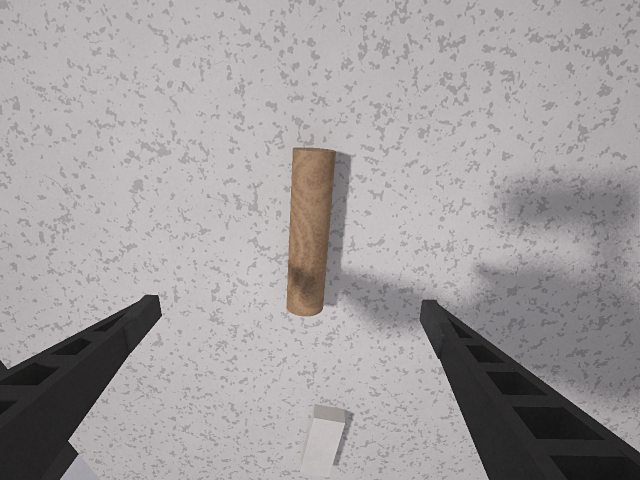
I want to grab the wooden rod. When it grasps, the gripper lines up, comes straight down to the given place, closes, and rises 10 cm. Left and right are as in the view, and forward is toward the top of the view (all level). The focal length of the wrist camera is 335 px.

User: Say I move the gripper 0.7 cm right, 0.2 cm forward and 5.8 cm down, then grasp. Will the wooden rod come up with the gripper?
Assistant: No.

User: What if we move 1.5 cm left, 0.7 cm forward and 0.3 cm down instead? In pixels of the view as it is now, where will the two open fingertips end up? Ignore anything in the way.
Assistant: (118, 284) and (377, 289)

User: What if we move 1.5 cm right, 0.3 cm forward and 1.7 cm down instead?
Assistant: (219, 275) and (448, 278)

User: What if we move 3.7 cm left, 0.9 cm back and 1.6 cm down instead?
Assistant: (92, 304) and (314, 308)

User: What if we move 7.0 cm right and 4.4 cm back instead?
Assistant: (356, 404) and (588, 409)

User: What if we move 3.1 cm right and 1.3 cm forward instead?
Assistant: (248, 271) and (519, 275)

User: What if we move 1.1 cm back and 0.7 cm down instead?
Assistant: (173, 322) and (412, 326)

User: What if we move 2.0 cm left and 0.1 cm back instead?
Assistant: (103, 308) and (360, 313)
